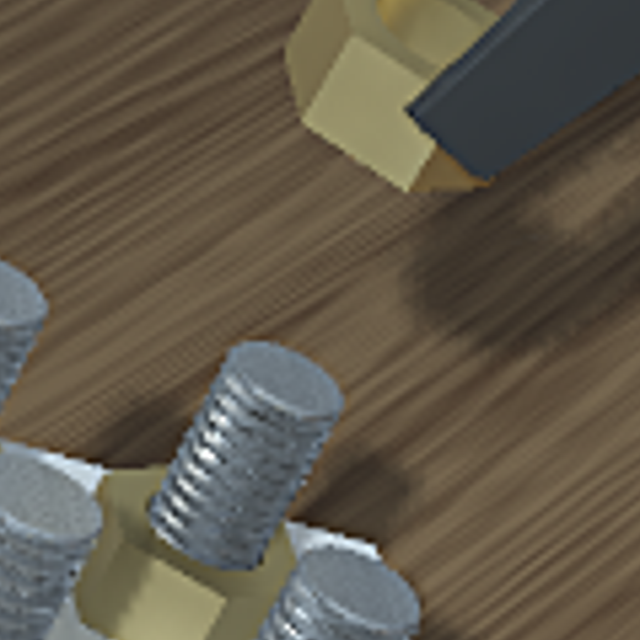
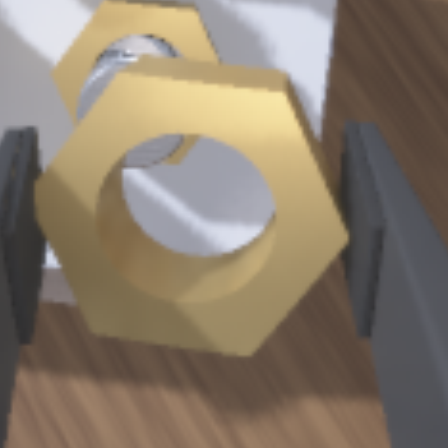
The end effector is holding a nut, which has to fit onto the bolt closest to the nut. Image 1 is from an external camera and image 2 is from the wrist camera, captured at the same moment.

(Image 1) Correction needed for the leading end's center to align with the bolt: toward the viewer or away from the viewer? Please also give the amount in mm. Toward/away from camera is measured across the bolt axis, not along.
9.5 mm toward

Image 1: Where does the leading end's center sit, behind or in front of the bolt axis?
Behind

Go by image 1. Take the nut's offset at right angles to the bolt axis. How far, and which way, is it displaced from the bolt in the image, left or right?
5.4 mm left

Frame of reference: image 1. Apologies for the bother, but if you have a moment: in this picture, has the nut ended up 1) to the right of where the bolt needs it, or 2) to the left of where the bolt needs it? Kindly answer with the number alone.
2

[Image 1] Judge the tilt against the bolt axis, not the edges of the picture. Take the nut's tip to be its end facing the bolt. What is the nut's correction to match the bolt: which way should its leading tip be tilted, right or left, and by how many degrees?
Right, 3 degrees

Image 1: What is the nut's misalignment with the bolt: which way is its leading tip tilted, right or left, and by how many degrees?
Left, 3 degrees

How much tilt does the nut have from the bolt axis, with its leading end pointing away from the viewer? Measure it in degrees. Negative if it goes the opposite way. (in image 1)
6

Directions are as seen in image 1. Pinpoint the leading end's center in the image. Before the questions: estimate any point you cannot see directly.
(385, 120)

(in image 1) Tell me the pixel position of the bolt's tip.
(288, 376)

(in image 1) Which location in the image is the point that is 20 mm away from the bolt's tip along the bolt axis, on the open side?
(345, 271)

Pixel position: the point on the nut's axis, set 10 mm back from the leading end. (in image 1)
(416, 68)

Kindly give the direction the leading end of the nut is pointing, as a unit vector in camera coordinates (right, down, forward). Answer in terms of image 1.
[-0.48, 0.67, 0.57]

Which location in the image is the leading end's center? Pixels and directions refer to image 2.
(200, 182)

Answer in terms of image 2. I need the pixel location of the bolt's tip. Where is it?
(133, 115)

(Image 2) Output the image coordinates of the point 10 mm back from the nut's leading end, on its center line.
(192, 203)

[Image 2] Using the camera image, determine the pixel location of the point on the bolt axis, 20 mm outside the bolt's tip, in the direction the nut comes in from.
(125, 142)

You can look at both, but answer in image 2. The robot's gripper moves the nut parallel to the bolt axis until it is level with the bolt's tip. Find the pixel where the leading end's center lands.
(197, 117)

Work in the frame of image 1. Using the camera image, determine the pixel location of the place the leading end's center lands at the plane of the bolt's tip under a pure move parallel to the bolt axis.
(270, 337)
